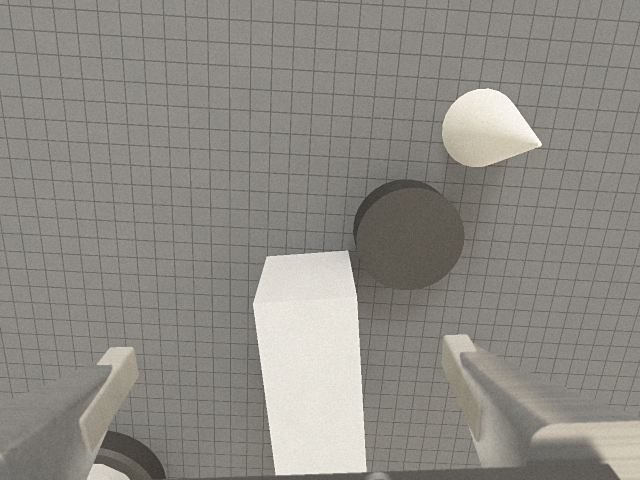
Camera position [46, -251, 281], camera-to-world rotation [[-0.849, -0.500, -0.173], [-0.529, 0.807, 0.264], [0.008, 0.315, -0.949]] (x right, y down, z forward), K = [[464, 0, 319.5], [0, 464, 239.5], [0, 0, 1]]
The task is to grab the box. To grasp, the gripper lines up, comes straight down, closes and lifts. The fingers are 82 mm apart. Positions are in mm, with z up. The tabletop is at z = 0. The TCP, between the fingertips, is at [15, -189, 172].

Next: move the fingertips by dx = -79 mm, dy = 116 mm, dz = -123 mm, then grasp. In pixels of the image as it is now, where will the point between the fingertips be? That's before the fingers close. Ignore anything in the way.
[314, 444]

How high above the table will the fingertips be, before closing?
50 mm

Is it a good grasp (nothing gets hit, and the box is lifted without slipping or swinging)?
Yes.
